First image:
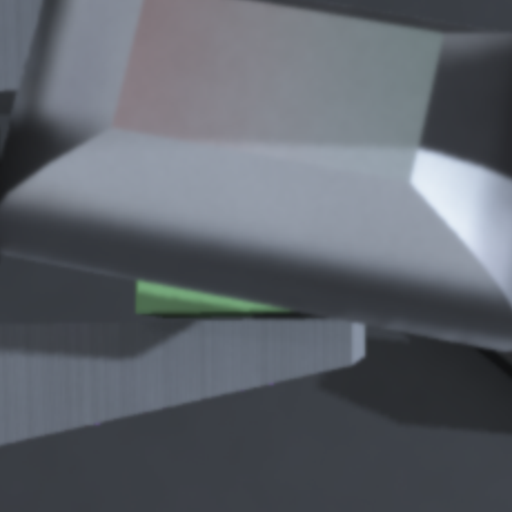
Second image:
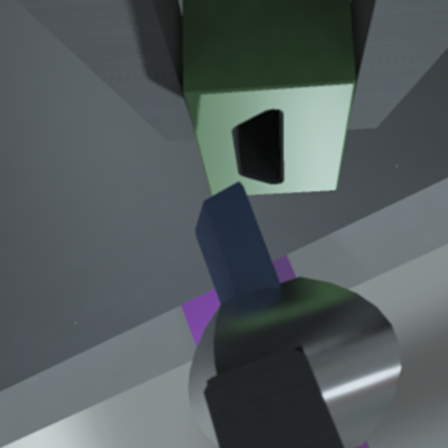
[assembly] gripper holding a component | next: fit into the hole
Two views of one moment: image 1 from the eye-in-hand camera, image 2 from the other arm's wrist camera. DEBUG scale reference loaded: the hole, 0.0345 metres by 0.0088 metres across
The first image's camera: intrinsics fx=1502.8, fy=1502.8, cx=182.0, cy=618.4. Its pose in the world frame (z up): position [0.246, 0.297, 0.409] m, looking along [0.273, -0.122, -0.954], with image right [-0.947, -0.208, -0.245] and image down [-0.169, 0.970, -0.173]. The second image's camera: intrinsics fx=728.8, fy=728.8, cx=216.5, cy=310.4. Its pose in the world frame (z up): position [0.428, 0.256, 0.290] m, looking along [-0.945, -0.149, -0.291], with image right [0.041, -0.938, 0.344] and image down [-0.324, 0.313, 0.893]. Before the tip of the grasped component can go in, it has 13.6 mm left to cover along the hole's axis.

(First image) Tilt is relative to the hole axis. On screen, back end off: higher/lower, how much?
Higher, 18°
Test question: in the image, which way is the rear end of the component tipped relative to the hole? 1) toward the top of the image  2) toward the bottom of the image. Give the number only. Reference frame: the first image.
1
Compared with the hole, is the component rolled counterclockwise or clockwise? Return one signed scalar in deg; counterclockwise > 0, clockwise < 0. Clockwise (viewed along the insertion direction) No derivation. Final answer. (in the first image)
-11
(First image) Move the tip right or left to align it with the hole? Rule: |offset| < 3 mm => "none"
none
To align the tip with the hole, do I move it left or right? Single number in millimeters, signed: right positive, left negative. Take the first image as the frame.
2
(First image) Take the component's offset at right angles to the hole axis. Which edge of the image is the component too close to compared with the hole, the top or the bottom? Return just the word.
bottom
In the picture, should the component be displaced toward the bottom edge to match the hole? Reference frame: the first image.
No
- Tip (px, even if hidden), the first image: [284, 283]
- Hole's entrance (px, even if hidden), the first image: [312, 215]
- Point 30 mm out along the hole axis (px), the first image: [282, 190]
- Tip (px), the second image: [214, 212]
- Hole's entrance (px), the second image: [259, 152]
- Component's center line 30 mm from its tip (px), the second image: [264, 350]
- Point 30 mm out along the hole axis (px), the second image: [265, 290]
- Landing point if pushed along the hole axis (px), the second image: [212, 150]
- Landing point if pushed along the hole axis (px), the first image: [298, 288]
